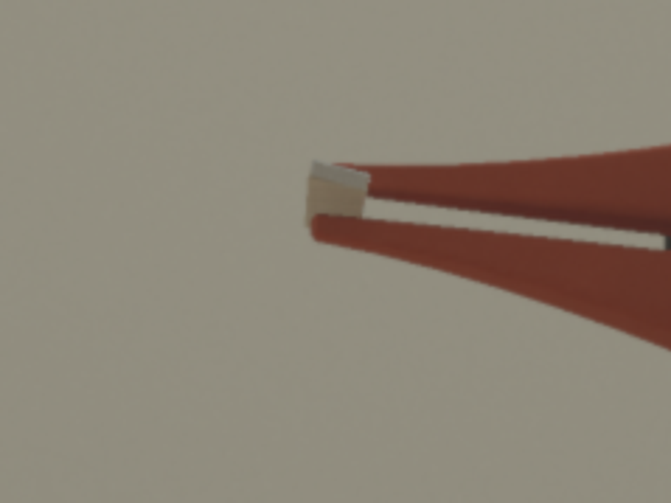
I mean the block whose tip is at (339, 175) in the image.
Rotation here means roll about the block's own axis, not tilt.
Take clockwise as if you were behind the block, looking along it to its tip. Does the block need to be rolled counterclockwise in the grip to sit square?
no
